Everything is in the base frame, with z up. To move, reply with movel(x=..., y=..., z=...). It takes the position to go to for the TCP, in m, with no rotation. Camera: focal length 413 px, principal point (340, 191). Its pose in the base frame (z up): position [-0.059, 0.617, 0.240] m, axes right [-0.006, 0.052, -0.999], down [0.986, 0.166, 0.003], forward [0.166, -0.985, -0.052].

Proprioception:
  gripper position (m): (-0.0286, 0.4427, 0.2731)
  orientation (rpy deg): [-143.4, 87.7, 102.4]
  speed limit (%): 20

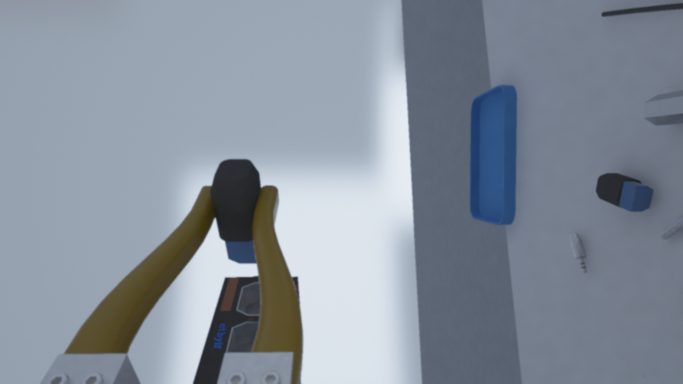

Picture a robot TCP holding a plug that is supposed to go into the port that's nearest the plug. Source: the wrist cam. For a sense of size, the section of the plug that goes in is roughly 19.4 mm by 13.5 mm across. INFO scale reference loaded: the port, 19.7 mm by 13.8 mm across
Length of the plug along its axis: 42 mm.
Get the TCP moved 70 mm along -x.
movel(x=-0.0986, y=0.4427, z=0.2731)

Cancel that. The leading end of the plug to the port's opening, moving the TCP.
movel(x=-0.0008, y=0.4328, z=0.2718)
